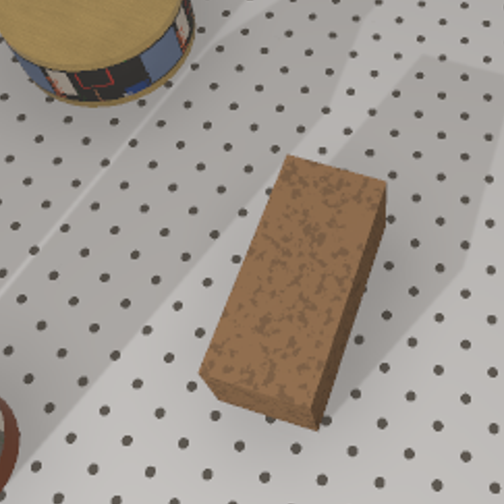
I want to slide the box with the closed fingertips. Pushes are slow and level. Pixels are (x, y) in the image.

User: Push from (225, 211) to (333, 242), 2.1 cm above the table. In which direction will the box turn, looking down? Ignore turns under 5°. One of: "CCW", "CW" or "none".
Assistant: CW
